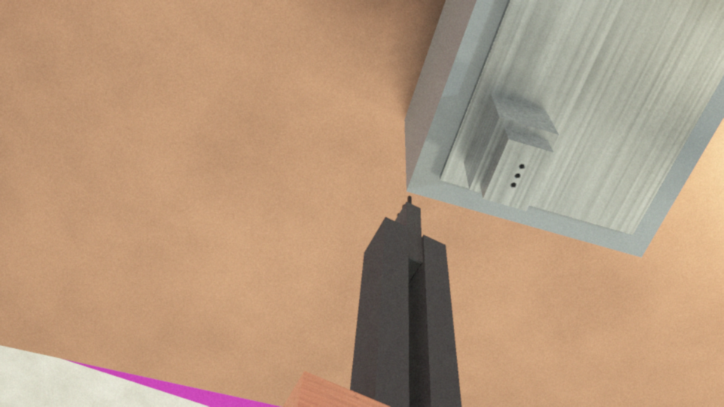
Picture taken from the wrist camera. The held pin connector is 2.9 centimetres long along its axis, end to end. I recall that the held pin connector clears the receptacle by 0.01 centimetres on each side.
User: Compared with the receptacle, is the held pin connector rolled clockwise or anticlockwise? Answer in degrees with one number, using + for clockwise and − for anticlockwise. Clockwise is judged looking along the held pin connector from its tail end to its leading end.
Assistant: 10

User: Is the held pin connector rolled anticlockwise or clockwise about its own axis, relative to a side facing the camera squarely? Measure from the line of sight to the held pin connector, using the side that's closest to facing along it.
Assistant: clockwise

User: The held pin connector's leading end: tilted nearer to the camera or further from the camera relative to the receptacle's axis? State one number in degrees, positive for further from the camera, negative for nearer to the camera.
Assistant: 1
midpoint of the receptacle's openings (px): (517, 176)
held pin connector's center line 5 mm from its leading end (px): (404, 216)
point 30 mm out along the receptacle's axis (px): (541, 244)
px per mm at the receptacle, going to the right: 4.4
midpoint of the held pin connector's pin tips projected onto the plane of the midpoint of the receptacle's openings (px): (404, 193)
